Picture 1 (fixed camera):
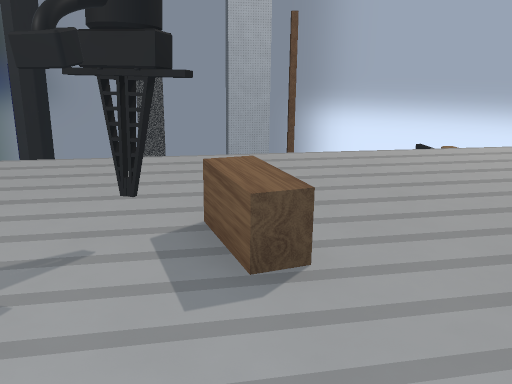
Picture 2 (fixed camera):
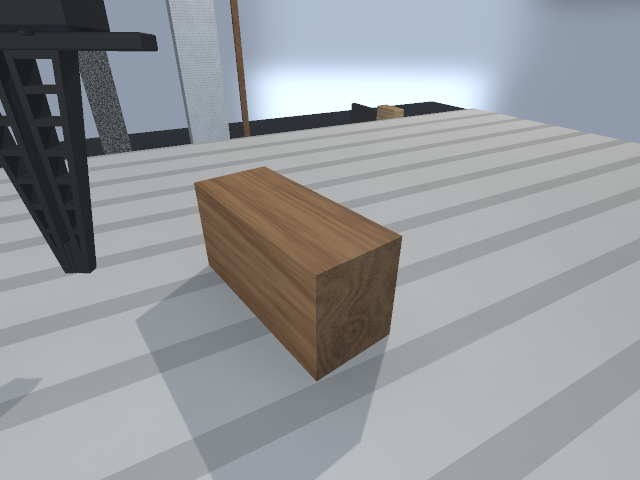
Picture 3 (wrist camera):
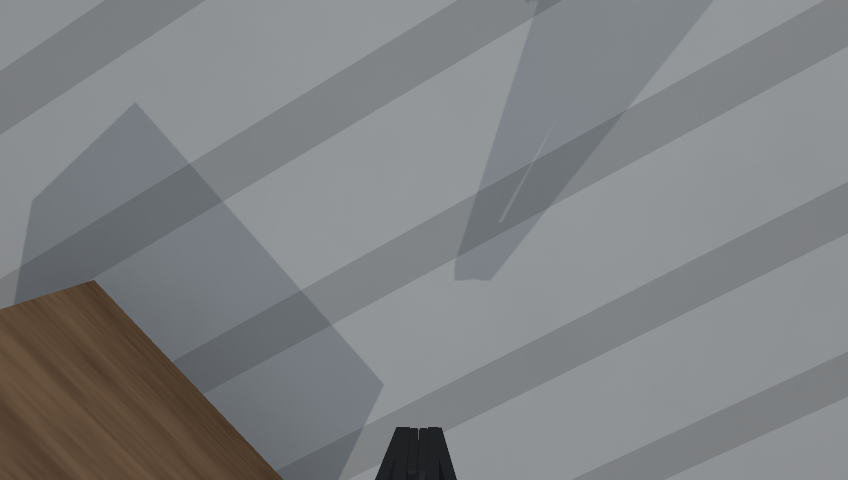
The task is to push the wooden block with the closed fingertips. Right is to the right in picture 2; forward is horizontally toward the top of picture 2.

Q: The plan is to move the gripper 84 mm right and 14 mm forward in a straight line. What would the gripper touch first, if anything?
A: The wooden block
